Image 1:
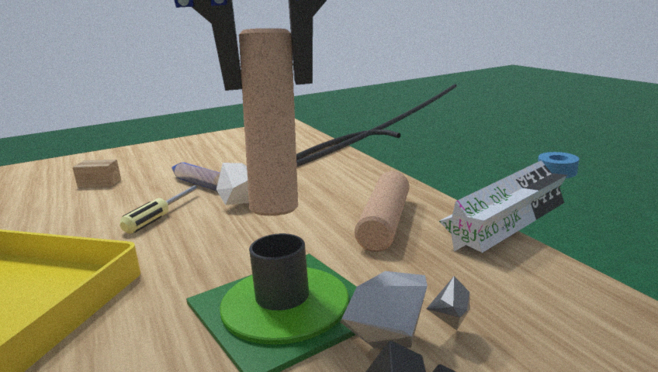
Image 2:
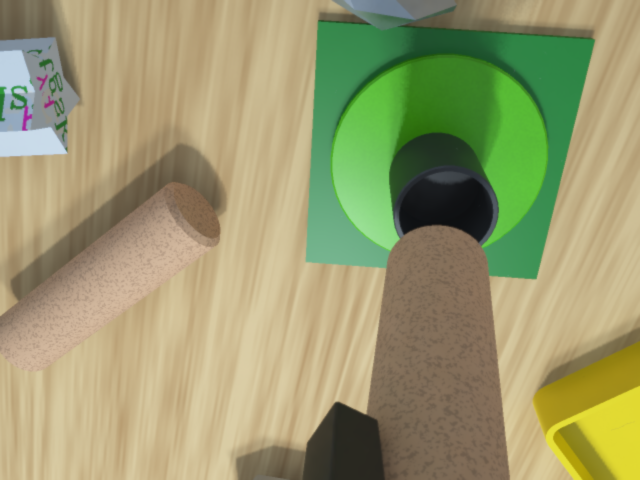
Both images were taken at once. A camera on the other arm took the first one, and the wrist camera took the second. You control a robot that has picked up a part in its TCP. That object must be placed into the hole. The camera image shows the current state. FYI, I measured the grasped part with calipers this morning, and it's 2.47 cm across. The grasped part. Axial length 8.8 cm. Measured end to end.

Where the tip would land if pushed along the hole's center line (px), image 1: [277, 239]
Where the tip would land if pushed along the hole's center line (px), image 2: [430, 234]
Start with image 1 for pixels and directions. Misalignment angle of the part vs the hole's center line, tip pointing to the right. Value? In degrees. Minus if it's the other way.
-3
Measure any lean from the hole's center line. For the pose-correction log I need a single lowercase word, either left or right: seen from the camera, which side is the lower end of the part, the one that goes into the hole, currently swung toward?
left
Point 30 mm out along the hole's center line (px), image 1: [271, 190]
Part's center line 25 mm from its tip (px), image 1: [271, 161]
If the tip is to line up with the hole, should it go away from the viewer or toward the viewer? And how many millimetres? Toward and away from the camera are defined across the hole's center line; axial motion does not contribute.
Toward, 7.0 mm
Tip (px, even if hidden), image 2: [436, 263]
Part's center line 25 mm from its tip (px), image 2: [435, 327]
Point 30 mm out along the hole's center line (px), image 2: [462, 270]
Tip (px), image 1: [274, 210]
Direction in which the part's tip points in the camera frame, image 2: [0.17, -0.52, 0.83]
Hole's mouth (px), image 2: [445, 215]
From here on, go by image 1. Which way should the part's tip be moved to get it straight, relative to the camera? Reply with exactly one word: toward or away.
away
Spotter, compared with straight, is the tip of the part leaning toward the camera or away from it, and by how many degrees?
Toward the camera, 8°
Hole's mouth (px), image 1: [277, 245]
